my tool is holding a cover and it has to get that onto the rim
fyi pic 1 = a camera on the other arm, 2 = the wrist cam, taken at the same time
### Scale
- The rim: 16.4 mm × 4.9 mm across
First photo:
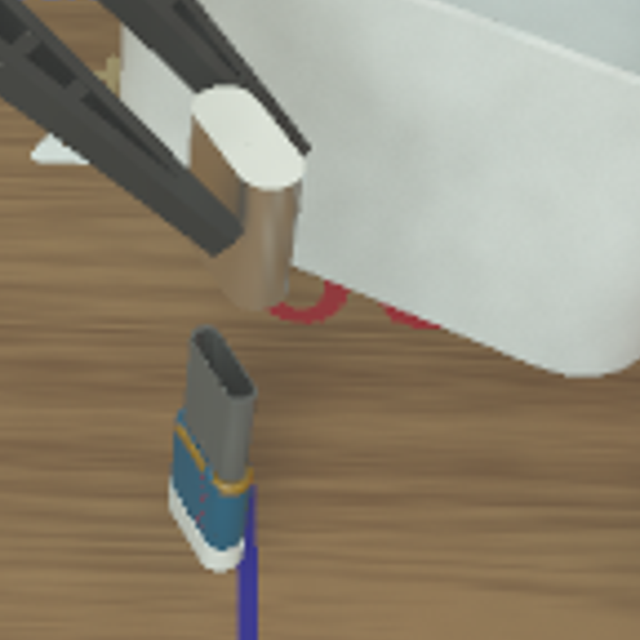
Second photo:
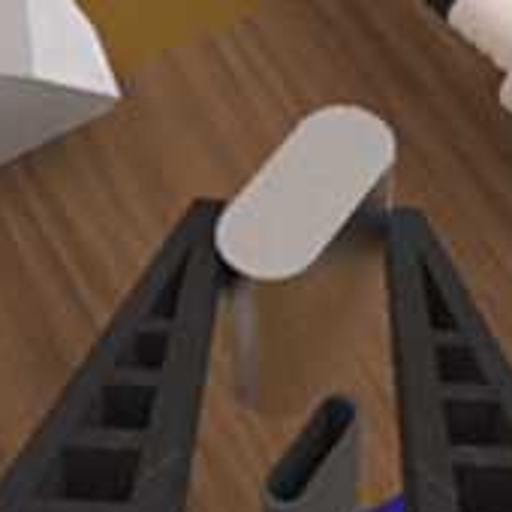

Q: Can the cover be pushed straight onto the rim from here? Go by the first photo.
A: Yes. It's lined up and straight, so push it straight on.

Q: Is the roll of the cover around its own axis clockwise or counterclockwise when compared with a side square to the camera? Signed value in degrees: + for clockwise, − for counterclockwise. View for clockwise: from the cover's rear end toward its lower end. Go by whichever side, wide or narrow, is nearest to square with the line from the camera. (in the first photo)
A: -33

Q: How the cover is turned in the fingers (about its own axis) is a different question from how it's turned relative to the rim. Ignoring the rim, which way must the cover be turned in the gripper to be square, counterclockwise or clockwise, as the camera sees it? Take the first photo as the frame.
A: It must be turned counterclockwise in the gripper.

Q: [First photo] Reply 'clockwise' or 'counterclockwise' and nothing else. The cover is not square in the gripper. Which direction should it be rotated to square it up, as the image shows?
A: counterclockwise

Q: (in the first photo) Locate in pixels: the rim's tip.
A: [223, 363]

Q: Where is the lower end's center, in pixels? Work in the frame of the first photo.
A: [234, 259]

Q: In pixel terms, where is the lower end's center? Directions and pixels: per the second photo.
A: [309, 334]

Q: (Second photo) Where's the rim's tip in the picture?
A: [311, 448]

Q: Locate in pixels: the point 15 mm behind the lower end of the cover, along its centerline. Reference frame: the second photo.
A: [308, 247]

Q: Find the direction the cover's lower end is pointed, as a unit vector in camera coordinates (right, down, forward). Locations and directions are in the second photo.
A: [0.02, 0.69, 0.72]

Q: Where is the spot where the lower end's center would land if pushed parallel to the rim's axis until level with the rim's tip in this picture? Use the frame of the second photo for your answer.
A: [311, 448]

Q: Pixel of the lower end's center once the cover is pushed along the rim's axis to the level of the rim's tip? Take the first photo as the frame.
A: [223, 363]

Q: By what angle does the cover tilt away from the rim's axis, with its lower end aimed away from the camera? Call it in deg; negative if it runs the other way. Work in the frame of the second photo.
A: 0
